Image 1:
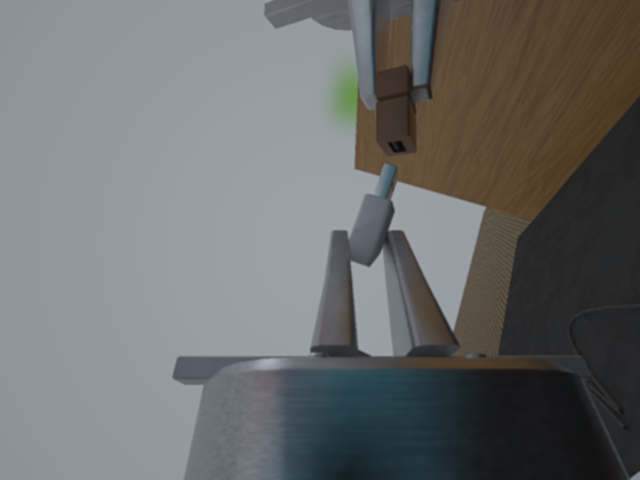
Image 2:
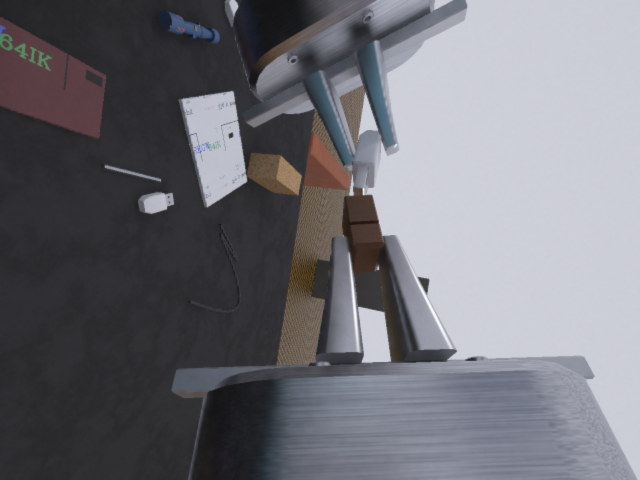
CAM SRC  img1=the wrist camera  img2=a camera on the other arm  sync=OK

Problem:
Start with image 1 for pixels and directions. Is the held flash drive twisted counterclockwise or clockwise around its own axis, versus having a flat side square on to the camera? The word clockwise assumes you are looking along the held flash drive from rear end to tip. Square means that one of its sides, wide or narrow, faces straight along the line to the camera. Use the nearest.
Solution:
counterclockwise
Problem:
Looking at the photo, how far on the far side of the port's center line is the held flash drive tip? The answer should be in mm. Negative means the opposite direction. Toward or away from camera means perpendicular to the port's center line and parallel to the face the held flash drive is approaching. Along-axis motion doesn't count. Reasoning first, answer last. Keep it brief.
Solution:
Image 1: tip at (391,170), port at (397,147)
Image 2: tip at (358,197), port at (356,211)
Let g be the gap along the axis, d the offset away from image 1's camera, and s the offset to the right in image 1
s ≈ -2.0 mm
In image 1 it looks 7.7 mm out along the axis: 0.95 g + 0.32 d = 7.7
In image 2 it looks 5.8 mm out along the axis: 0.75 g - 0.66 d + 0.01 s = 5.8
Solving: g = 8.0 mm, d = 0.3 mm
Final answer: +0.3
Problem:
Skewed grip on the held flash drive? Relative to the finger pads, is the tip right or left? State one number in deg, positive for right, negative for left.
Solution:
+19
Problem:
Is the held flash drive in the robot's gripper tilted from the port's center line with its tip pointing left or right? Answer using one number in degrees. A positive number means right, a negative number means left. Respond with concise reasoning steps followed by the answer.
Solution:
Tip at (391,170)
30 mm back along its center line: (364,249)
If it were straight, that would be at (392,254)
The difference has a component of 28.1 px left
At about 2.86 px/mm, that's 28.1 / 2.86 = 9.8 mm
Its rear end leans asin(9.8 / 30) = 19° that way, so its tip points right
Final answer: +19
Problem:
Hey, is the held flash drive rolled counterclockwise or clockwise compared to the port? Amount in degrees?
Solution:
clockwise, 7°
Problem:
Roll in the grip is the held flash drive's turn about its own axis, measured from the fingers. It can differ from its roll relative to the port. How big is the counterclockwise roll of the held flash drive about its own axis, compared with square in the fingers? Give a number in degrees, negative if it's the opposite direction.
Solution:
+18
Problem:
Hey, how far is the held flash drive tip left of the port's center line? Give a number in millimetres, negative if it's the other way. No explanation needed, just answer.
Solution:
+2.0
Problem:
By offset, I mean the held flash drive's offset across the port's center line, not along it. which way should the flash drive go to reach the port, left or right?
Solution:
right
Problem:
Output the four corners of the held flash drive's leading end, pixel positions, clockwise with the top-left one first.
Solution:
(384,162), (397,165), (398,177), (387,174)
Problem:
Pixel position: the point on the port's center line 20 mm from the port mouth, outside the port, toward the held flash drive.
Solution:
(398,203)
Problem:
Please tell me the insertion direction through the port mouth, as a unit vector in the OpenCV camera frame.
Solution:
[-0.01, -1.00, 0.02]
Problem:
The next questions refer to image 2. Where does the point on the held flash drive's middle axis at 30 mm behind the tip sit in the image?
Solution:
(370,147)
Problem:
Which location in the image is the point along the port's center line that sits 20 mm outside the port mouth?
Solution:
(350,178)
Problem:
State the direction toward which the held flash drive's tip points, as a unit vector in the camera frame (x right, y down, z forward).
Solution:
[-0.24, 0.85, -0.46]
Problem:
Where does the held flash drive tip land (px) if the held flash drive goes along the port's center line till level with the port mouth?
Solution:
(361,211)
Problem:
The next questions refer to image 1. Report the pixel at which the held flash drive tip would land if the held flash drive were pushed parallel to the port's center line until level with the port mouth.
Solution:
(391,147)
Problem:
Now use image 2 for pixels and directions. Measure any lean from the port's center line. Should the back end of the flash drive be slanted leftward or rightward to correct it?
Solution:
It should be slanted leftward.
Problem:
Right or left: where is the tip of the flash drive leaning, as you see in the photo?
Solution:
left
